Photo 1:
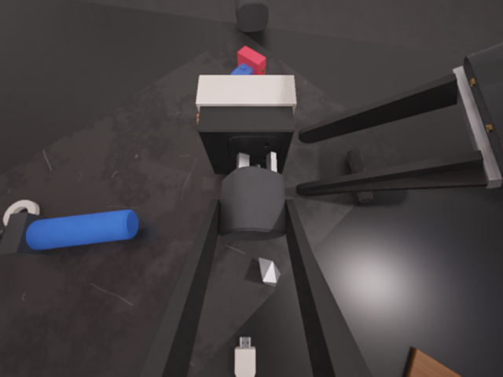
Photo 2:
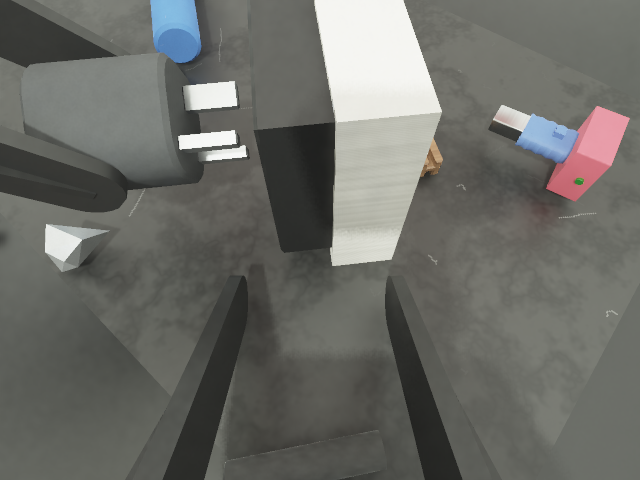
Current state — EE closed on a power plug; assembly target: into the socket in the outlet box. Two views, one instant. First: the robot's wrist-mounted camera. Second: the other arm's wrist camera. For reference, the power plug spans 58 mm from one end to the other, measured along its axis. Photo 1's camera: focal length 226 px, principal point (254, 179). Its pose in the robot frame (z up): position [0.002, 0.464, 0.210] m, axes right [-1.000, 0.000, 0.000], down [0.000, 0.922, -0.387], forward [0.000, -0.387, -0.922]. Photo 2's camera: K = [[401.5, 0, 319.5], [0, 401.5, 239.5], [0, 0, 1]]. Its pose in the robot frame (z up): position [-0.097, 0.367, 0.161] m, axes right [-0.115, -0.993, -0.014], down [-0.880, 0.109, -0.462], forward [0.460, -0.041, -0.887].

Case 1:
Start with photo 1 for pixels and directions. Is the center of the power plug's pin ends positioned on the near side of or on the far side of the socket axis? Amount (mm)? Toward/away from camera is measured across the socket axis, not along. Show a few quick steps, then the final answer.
Photo 1: tip at (252, 157), socket at (254, 152)
Photo 2: tip at (240, 118), socket at (263, 130)
Let g be the gap along the axis, d the offset away from photo 1's camera, and s the offset to the right in photo 1
s ≈ -1.6 mm
In photo 1 it looks 3.3 mm out along the axis: 0.87 g + 0.49 d = 3.3
In photo 2 it looks -4.7 mm across the axis (down is positive): 0.68 d + 0.73 s = -4.7
Solving: g = 6.7 mm, d = -5.2 mm
Final answer: 5.2 mm to the near side

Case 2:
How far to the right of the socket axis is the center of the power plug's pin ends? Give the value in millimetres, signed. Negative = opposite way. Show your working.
Tip at (252, 157), socket at (254, 152)
Gap along the axis ≈ 6.8 mm
Pushed straight in, it lands at (252, 149)
Its miss has a component of 2.1 px left
Scale that way ≈ 1.3 px/mm
Offset = 2.1 / 1.3 = 1.6 mm
Final answer: -1.6

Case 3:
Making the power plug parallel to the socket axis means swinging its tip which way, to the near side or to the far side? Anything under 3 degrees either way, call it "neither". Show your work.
If it were straight, the power plug would be seen about 62° from end-on
It's seen about 62° from end-on
Its rear end leans 62 - 62 = 0°
Final answer: neither

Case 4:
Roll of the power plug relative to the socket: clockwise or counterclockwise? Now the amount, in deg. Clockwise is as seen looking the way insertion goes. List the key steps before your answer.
Across its tip, its midline runs from (238, 153) to (265, 160)
Matched to the socket, that would run from (236, 157) to (267, 157)
So it's rolled about 29° clockwise
Final answer: 29 degrees clockwise
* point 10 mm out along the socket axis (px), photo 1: (254, 164)
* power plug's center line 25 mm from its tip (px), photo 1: (252, 188)
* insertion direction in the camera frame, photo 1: [0.00, -0.92, 0.39]
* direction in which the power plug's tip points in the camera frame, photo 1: [0.00, -0.92, 0.39]
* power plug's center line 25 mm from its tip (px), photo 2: (165, 125)
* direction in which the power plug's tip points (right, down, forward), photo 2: [0.99, -0.11, 0.04]
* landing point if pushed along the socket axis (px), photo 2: (261, 116)
